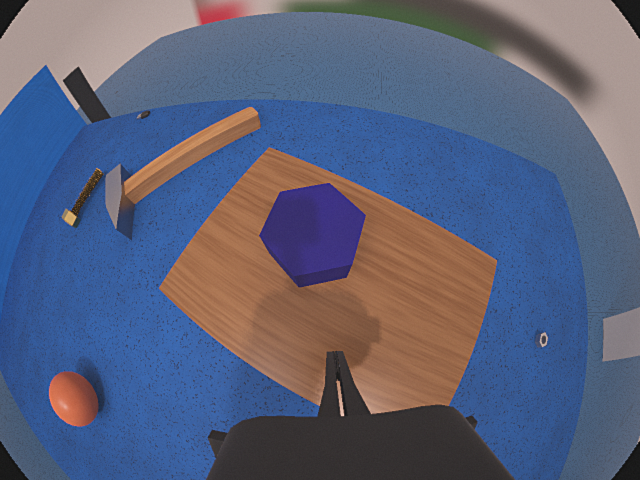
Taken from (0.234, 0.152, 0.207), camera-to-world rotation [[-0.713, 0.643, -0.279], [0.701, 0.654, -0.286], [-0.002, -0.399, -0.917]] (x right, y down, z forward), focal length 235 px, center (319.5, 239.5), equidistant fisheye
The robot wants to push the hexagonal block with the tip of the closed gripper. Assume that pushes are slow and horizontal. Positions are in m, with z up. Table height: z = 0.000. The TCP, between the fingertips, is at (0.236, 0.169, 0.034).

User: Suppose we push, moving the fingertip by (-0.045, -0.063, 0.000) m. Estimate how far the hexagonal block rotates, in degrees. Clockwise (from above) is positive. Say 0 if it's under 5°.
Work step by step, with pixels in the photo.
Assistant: The push goes from (334, 354) to (317, 254).
In the photo, it goes mostly up.
The center of mass is at (313, 235). Projected to the push's height, it's at (313, 228).
The push's line passes through the center of mass.
Pushing up, through the center of mass, slides it with almost no turn.
Answer: 0

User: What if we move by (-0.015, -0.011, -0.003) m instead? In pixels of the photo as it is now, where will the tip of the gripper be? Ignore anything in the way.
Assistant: (338, 329)

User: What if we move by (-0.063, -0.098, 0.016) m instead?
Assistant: (303, 203)
